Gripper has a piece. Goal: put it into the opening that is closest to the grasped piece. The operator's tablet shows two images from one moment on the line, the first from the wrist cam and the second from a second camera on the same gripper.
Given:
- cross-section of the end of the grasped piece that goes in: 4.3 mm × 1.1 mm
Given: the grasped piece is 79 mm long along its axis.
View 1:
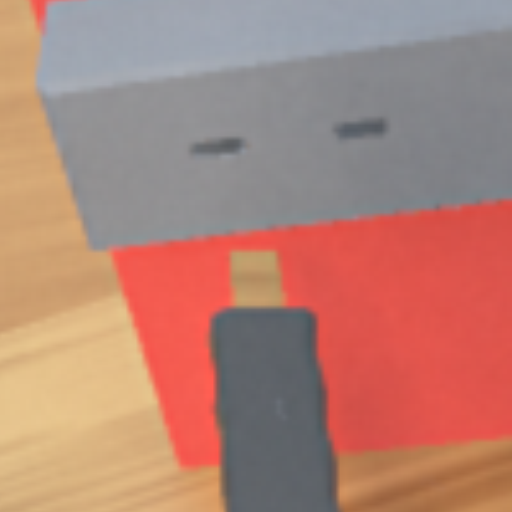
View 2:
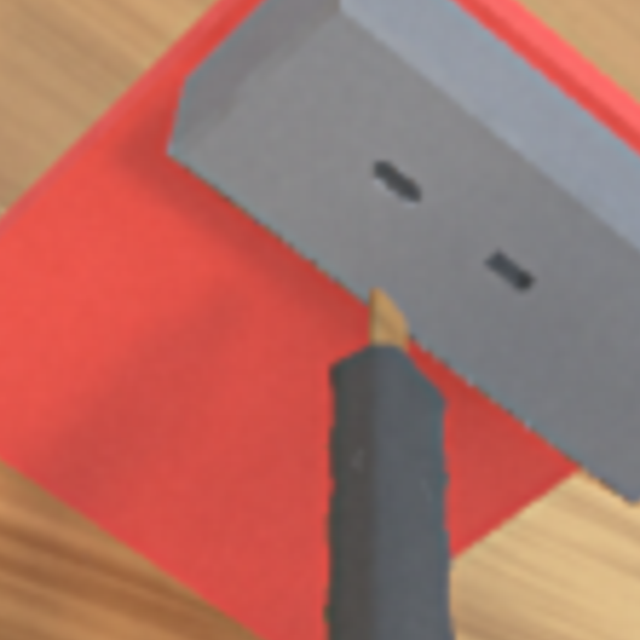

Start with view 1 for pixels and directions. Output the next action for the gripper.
Tilt the piece's back end 5° left, pivoting on its tip. Roll it 14° counterclockwise, as seen from its back end. Move the piece 3.3 mm left and 2.6 mm closer to the camera. Then guide it straight in.
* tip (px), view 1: [253, 254]
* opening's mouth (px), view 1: [219, 148]
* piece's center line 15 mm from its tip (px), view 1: [267, 381]
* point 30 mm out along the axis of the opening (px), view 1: [210, 394]
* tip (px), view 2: [386, 305]
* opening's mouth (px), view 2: [395, 182]
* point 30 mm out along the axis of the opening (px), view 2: [376, 421]
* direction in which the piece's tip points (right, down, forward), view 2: [0.09, -0.65, 0.75]
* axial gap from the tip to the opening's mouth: 11.2 mm
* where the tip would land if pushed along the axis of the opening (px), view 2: [393, 223]
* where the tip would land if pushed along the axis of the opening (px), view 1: [254, 170]
